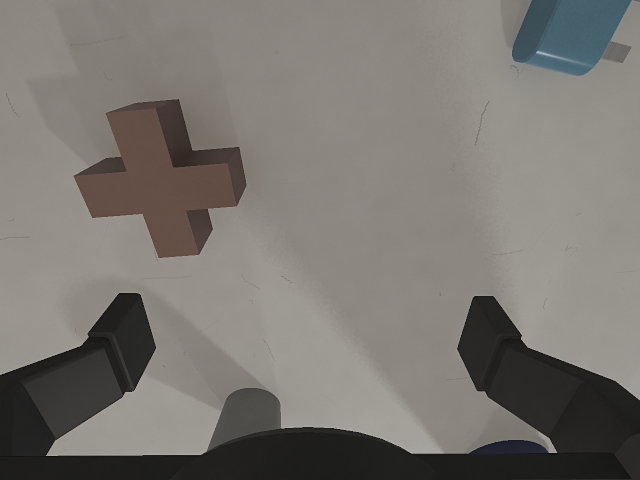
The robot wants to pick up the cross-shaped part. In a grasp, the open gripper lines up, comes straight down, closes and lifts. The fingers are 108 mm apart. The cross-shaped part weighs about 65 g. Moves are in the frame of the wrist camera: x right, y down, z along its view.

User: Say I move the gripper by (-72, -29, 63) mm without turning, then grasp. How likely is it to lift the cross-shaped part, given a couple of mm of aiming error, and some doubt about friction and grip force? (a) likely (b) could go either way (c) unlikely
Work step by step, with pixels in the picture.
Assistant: Open fingertips: (72, 237) and (279, 240)
Their height above the table: 20 mm
Way in: clear.
The fingers overlap it by 8 mm from their tips.
Width at the pads: 21 mm
Once gripped, the pads press on it head-on.
Weight: about 65 g
Center of mass: (168, 181), 29 mm horizontally from the middle of where it's gripped
The pads can hold that.
Answer: a

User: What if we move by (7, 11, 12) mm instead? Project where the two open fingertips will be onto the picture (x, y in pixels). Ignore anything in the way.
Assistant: (183, 342) and (468, 343)

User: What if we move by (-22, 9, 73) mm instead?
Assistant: (174, 307) and (369, 308)

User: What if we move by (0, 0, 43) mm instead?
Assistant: (195, 299) and (426, 301)
